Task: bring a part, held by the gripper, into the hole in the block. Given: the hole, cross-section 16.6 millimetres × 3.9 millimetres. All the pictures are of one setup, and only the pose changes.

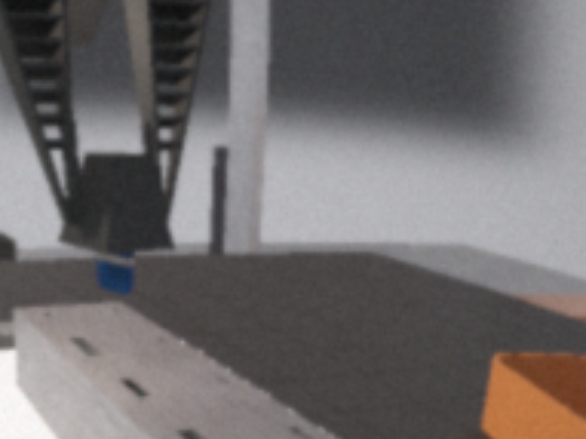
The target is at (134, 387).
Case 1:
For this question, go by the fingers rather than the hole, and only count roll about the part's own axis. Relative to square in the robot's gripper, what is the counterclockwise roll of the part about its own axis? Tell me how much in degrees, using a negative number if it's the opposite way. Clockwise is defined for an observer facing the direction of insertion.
13

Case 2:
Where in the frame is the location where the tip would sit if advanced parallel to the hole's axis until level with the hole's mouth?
(112, 379)

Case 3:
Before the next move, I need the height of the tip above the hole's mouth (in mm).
27.4

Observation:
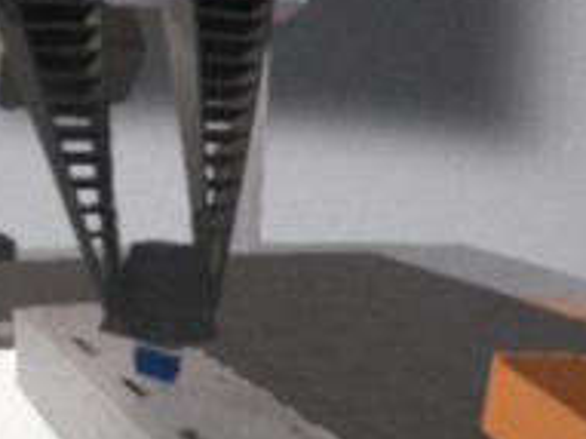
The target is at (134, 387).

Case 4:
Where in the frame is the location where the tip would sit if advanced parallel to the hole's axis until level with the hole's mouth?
(155, 384)

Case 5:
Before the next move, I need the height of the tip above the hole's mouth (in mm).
1.9

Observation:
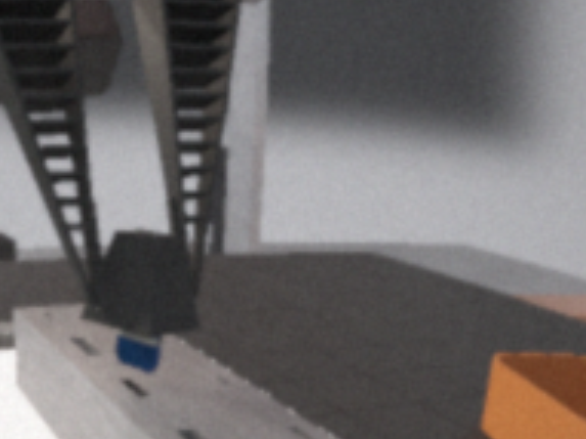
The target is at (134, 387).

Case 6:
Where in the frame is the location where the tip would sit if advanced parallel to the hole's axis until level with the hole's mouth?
(135, 382)

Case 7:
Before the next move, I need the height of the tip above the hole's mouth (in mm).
4.7

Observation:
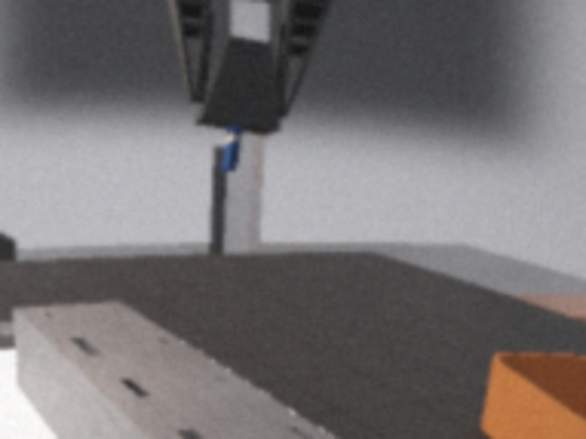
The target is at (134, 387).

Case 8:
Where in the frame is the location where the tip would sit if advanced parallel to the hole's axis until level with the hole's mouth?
(218, 369)

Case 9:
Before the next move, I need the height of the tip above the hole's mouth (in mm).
63.2
